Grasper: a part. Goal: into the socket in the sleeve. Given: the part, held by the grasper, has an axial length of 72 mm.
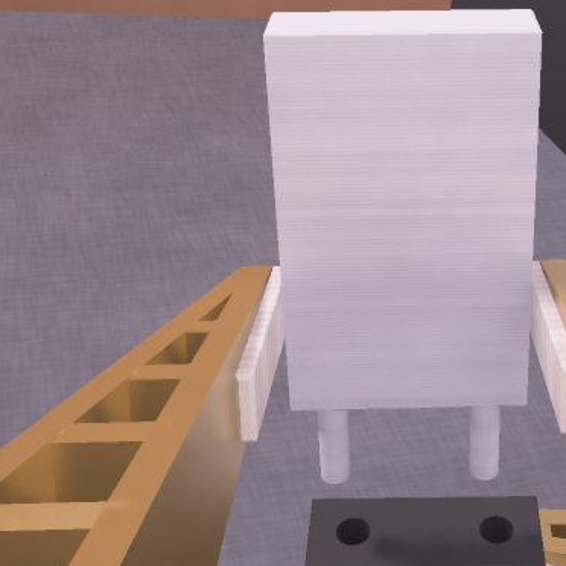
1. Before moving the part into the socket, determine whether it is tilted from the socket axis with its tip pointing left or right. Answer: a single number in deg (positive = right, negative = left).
0.0
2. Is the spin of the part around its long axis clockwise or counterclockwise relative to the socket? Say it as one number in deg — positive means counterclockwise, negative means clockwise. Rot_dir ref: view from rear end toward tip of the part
1.0
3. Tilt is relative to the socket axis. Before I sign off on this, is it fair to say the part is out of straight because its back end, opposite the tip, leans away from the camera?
Yes
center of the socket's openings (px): (424, 530)
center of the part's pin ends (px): (410, 474)
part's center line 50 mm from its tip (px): (405, 181)
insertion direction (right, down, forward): [0.00, 0.89, 0.46]
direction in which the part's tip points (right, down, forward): [0.00, 0.92, 0.40]
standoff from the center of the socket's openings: 12 mm
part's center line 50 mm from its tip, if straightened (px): (405, 193)
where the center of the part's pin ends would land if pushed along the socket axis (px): (410, 530)
